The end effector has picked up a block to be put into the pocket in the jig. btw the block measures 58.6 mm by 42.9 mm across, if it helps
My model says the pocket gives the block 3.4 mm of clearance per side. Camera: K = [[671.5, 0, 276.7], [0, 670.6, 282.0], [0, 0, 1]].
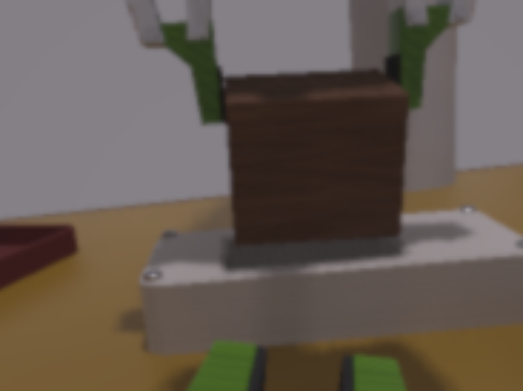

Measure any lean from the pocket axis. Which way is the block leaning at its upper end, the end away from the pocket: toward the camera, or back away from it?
Toward the camera
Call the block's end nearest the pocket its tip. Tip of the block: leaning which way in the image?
Left
